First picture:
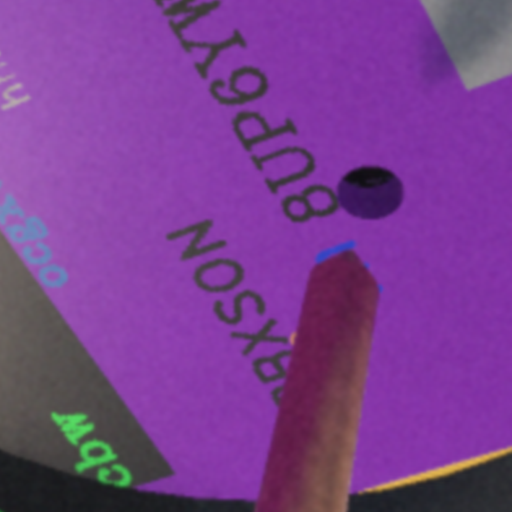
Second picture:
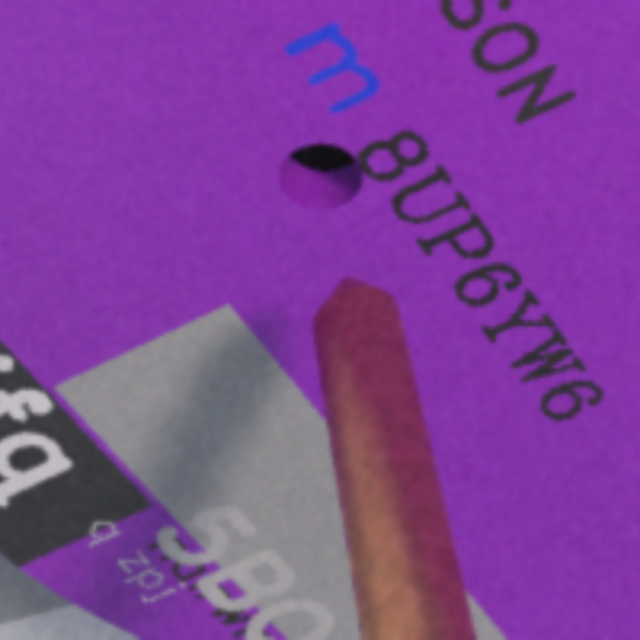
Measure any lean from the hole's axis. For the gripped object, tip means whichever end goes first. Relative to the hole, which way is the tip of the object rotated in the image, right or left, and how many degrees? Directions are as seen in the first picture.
Right, 11.6 degrees

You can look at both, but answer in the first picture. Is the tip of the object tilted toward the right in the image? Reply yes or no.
yes

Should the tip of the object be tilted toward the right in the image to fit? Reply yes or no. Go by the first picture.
no

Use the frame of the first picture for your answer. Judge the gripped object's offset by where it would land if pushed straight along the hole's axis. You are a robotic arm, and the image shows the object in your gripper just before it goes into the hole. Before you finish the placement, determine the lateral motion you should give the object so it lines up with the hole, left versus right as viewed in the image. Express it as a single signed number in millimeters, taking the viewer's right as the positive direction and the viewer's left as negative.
+2.8 mm

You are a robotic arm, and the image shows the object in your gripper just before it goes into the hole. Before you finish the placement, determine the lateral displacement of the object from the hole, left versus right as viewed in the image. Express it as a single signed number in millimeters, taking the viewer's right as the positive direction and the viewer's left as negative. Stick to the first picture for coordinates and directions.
-2.8 mm

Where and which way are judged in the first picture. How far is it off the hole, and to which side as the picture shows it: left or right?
2.8 mm to the left

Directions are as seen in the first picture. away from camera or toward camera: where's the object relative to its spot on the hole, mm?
toward camera, 2.2 mm

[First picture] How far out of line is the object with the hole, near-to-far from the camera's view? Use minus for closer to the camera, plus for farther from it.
-2.2 mm
